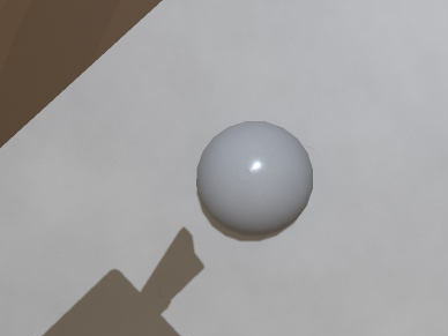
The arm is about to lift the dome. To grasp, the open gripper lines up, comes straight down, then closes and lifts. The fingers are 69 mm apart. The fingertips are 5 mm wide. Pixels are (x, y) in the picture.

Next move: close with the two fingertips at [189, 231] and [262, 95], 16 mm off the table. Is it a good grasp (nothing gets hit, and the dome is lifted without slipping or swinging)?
No
